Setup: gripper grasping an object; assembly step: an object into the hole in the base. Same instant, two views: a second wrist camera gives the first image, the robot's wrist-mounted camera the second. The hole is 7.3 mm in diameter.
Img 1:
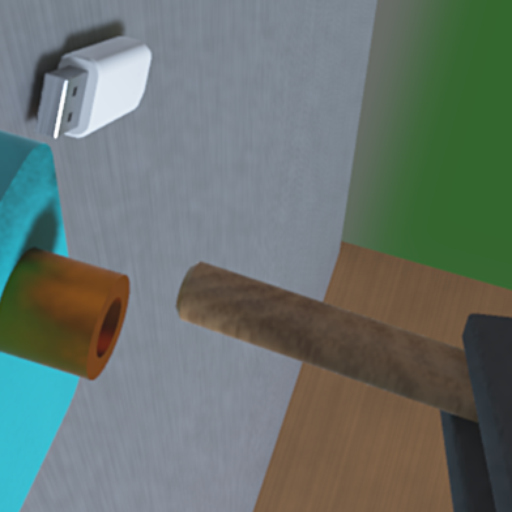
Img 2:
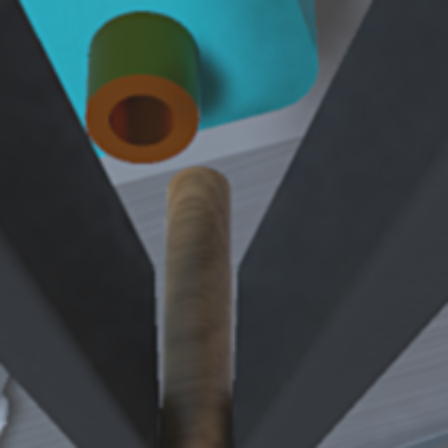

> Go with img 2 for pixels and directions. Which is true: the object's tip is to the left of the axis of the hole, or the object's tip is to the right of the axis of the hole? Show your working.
Tip at (199, 187), hole at (141, 120)
Gap along the axis ≈ 7.5 mm
Pushed straight in, it lands at (199, 142)
Its miss has a component of 57.4 px to the right
Scale that way ≈ 8.99 px/mm
Offset = 57.4 / 8.99 = 6.4 mm
Answer: Right
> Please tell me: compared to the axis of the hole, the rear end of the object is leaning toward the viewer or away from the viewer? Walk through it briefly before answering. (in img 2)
If it were straight, the object would be seen about 41° from end-on
It's seen about 39° from end-on
Its rear end leans 41 - 39 = 2° toward the viewer, so its tip points away from the viewer
Answer: Toward
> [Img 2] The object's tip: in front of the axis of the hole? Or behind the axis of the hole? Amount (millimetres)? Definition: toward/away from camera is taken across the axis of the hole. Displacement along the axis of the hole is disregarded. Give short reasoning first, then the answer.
Img 2: tip at (199, 187), hole at (141, 120)
Img 1: tip at (185, 288), hole at (109, 327)
Let g be the gap along the axis, d the offset away from img 2's camera, and s the offset to the right in img 2
s ≈ 6.4 mm
In img 2 it looks 7.0 mm out along the axis: 0.64 g + 0.77 d - 0.02 s = 7.0
In img 1 it looks 6.8 mm out along the axis: 0.97 g + 0.17 d - 0.16 s = 6.8
Solving: g = 7.5 mm, d = 3.0 mm
Answer: Behind, 3.0 mm
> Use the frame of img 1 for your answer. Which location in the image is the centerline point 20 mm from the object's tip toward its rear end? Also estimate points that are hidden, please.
(351, 344)
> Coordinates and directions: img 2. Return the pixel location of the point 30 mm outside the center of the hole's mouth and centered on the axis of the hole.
(136, 313)
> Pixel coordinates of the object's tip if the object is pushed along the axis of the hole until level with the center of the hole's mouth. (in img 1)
(123, 269)
